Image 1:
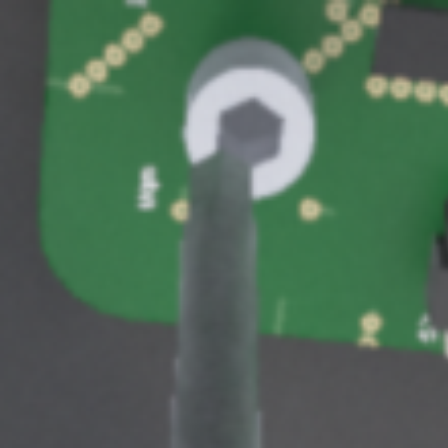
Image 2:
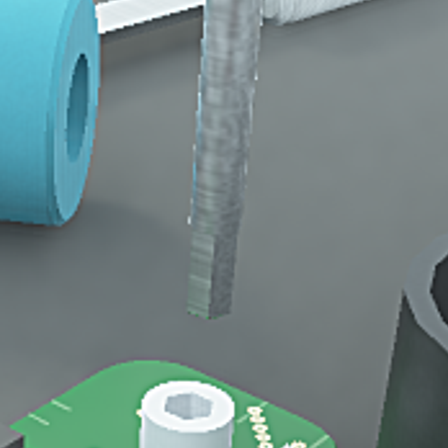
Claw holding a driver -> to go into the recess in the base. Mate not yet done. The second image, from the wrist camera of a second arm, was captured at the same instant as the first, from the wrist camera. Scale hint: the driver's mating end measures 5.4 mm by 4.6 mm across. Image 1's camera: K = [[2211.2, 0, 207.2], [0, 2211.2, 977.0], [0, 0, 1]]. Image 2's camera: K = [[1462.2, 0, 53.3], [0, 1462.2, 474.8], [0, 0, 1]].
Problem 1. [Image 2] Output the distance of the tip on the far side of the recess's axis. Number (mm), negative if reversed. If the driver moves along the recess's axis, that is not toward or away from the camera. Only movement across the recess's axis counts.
2
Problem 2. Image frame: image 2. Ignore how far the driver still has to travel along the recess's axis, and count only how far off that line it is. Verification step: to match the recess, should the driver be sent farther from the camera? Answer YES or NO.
NO
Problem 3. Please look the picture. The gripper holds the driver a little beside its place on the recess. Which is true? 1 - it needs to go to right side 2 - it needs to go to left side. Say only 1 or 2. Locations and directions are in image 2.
2
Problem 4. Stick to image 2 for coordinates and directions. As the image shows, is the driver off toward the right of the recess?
Yes
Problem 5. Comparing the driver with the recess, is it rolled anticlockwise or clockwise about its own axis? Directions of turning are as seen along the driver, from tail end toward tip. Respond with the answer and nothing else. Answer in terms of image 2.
anticlockwise
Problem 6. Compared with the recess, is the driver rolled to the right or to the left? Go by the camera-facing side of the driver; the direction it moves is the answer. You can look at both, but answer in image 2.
right
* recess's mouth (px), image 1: [249, 134]
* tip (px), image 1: [220, 182]
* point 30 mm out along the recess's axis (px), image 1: [251, 282]
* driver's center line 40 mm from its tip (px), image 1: [216, 414]
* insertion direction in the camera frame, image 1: [0.01, -0.64, 0.77]
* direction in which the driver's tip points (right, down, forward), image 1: [0.01, -0.64, 0.77]
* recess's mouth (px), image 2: [188, 406]
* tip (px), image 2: [208, 308]
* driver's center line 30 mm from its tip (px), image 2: [231, 32]
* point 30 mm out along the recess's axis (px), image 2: [208, 151]
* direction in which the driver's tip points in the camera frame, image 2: [-0.01, 0.81, 0.58]
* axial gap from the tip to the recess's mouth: 11 mm
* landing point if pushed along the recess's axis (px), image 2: [200, 397]
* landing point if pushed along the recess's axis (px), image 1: [221, 130]
